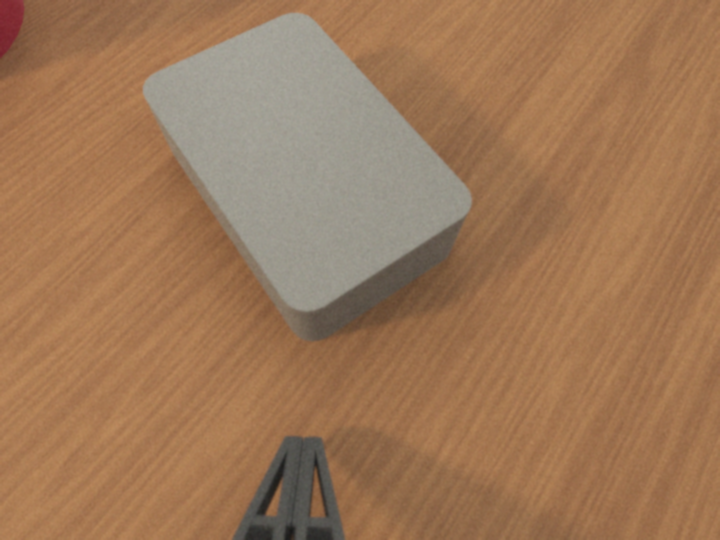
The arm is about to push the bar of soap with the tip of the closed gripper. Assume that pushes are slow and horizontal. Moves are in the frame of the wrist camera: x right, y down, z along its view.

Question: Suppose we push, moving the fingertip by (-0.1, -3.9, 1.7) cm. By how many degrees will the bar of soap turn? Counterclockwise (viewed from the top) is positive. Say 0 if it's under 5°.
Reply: 0
